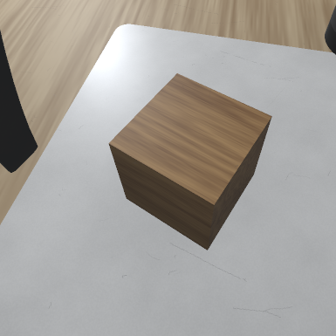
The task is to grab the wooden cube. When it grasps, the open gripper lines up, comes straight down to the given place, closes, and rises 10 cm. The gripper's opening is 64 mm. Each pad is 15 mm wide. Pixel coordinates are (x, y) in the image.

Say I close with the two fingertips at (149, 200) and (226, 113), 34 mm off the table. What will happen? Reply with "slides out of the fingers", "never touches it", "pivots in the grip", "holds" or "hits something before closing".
holds
